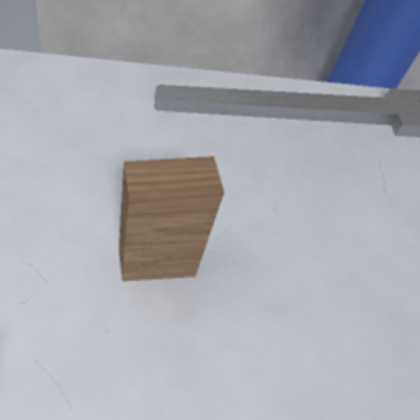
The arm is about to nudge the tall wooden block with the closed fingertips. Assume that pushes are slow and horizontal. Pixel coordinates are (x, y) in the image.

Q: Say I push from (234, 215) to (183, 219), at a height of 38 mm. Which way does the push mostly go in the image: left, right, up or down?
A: left

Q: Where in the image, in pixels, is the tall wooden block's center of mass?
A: (163, 225)

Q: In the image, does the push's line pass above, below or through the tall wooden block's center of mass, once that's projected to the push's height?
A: Above it

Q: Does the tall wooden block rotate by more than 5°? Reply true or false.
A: true
